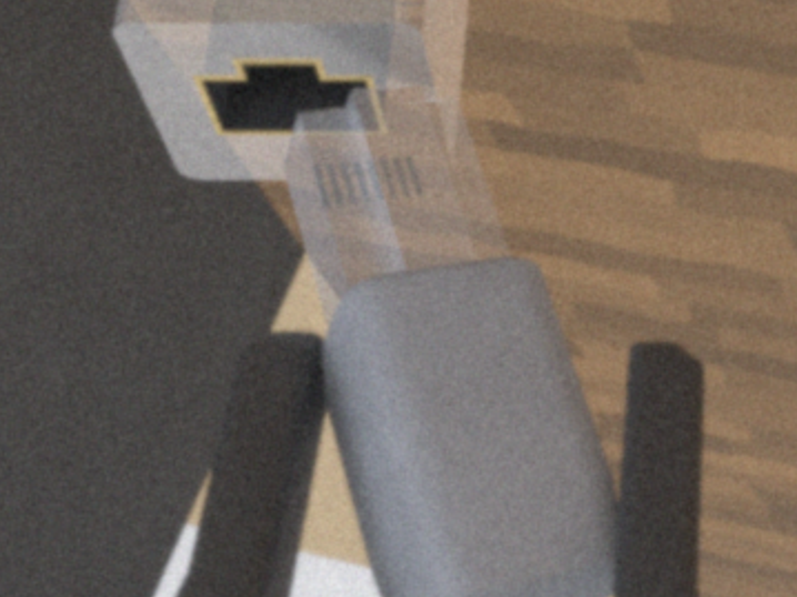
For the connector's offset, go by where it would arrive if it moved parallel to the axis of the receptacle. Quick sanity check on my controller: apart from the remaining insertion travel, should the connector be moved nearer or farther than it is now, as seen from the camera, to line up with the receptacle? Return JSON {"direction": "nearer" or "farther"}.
{"direction": "farther"}

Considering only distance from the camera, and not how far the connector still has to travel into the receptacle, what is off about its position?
It is too close to the camera

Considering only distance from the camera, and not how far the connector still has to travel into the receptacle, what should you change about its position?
Move it farther from the camera

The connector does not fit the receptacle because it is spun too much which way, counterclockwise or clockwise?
clockwise

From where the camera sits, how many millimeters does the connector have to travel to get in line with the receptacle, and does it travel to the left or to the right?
6 mm, to the left

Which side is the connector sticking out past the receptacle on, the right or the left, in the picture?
right

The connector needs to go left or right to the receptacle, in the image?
Left

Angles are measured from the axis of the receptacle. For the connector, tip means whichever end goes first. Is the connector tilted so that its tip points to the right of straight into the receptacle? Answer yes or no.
no

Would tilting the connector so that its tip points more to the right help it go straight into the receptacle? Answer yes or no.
yes
